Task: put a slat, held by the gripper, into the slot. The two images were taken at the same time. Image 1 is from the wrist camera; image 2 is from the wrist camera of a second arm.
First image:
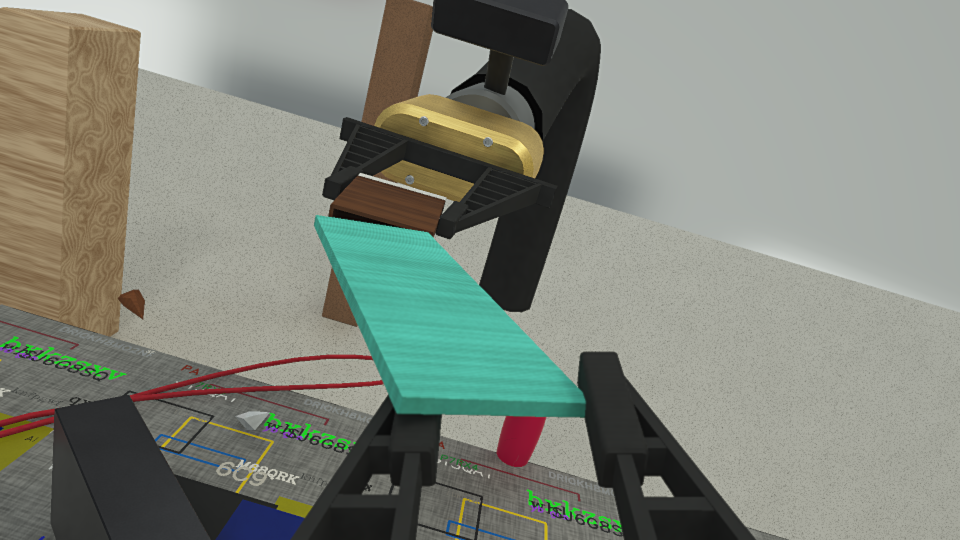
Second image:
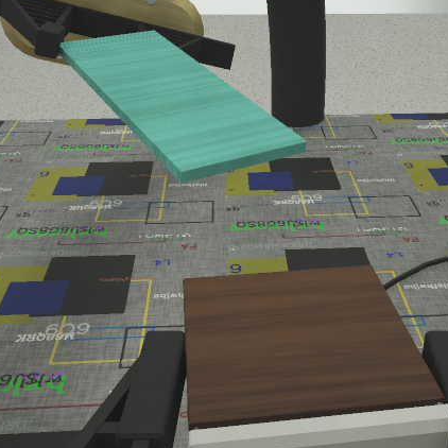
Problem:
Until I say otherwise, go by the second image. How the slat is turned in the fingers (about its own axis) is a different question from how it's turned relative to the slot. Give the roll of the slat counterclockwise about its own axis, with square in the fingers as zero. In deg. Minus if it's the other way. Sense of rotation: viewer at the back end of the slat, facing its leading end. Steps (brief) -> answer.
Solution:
Across its leading end, its midline runs from (181, 177) to (306, 146)
Square in the fingers, that would run from (182, 159) to (303, 163)
So it's rolled about 16° clockwise
Answer: -16
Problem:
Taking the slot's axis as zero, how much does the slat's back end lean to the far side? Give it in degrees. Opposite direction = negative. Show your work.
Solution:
Leading end at (246, 161)
50 mm back along its center line: (159, 86)
If it were straight, that would be at (228, 101)
The difference has a component of 38.1 px to the near side
At about 3.48 px/mm, that's 38.1 / 3.48 = 10.9 mm
Its back end leans asin(10.9 / 50) = 13° that way, so its leading end points to the far side
Answer: -13
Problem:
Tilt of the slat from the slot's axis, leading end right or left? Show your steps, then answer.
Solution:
Leading end at (246, 161)
50 mm back along its center line: (159, 86)
If it were straight, that would be at (228, 101)
The difference has a component of 60.8 px left
At about 3.49 px/mm, that's 60.8 / 3.49 = 17.4 mm
Its back end leans asin(17.4 / 50) = 20° that way, so its leading end points right
Answer: Right
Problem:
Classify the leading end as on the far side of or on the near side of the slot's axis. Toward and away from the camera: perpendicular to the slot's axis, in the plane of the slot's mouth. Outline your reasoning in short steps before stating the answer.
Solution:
The second image: leading end at (246, 161), slot at (279, 286)
The first image: leading end at (372, 228), slot at (380, 226)
Let g be the gap along the axis, d the offset away from the second image's camera, and s the offset to the right in the second image
s ≈ 0.8 mm
In the second image it looks 29.2 mm out along the axis: 0.54 g - 0.84 d + 0.01 s = 29.2
In the first image it looks 1.6 mm out along the axis: 0.39 g + 0.92 d + 0.05 s = 1.6
Solving: g = 34.2 mm, d = -12.8 mm
Answer: Near side
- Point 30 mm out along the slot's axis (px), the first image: (359, 260)
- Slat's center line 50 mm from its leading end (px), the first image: (422, 298)
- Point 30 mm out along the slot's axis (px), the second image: (259, 218)
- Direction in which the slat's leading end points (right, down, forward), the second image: [0.52, 0.51, -0.69]
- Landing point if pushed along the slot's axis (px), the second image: (266, 228)
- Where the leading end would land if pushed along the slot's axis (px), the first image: (394, 194)
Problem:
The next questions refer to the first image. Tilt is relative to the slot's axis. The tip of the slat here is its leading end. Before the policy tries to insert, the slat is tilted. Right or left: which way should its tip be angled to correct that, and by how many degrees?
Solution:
Right, 24 degrees
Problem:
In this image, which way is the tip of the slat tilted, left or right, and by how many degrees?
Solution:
Left, 24 degrees
